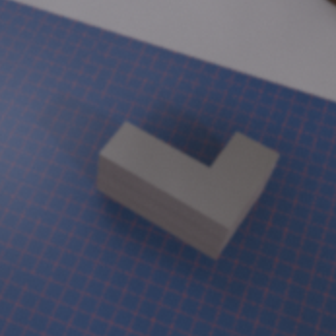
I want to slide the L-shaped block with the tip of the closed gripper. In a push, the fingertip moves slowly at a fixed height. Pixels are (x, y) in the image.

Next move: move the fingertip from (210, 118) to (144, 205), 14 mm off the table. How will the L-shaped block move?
It slides, and turns counterclockwise by about 25° (seen from above).
